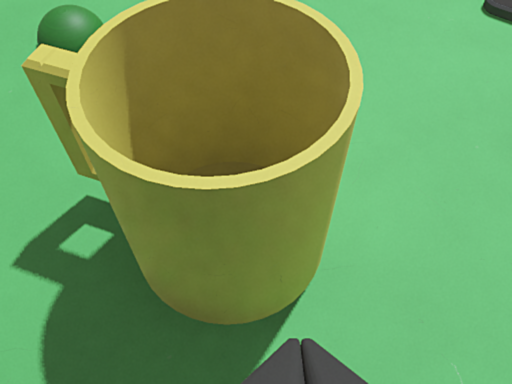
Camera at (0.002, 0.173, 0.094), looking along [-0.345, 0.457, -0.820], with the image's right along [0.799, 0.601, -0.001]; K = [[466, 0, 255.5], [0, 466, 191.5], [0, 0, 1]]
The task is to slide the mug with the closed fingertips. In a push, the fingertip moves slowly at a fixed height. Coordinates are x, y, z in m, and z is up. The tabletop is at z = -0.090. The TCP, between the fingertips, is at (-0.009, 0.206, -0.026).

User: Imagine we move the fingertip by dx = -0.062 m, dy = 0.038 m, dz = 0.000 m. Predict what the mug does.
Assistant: It slides along with almost no turn.

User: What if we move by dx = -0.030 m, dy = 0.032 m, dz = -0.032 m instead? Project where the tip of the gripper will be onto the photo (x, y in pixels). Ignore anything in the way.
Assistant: (272, 257)
